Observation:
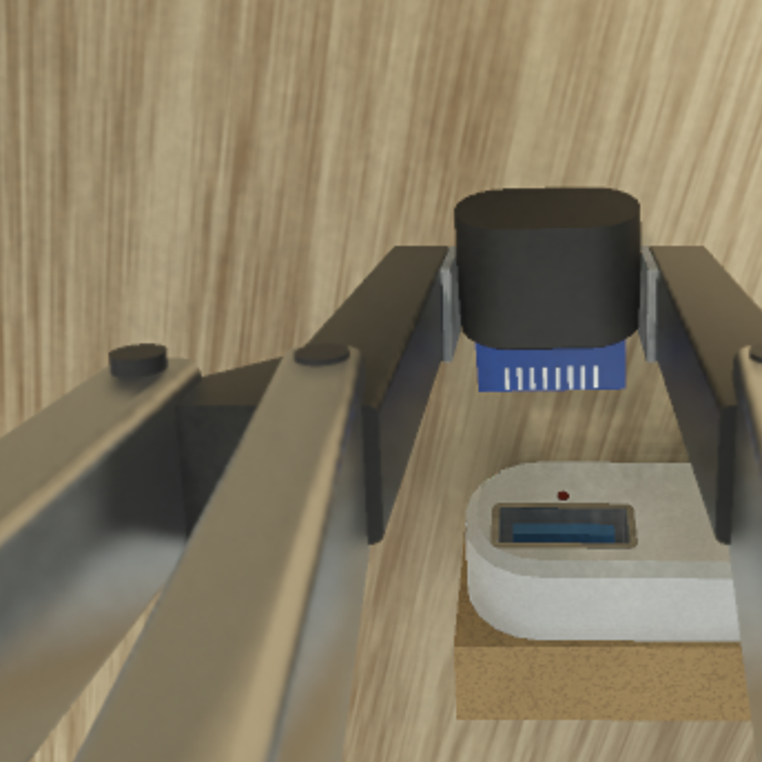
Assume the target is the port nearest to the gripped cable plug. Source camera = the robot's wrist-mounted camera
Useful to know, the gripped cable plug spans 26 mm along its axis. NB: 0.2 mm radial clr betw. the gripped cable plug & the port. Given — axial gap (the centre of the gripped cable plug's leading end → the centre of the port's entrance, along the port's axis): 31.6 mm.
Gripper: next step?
Swing the gripped cable plug's tail end 2° to the right, pivoting on its leading end. Shift the gripped cable plug 2 mm to the right and 5 mm away from the viewer. Then slide it straight in.
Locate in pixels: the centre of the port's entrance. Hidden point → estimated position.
x=563, y=525
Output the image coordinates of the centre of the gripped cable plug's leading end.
x=551, y=376
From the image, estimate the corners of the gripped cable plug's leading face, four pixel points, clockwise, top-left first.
x=481, y=362, x=621, y=360, x=625, y=390, x=478, y=393
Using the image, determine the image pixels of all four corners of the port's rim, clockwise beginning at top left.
x=499, y=507, x=626, y=508, x=630, y=543, x=497, y=542
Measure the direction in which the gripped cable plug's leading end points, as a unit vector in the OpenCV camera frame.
[0.02, 0.89, 0.46]
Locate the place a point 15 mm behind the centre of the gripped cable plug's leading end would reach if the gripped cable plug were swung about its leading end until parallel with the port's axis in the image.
x=553, y=283
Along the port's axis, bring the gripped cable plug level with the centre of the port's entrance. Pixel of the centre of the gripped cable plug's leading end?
x=548, y=545
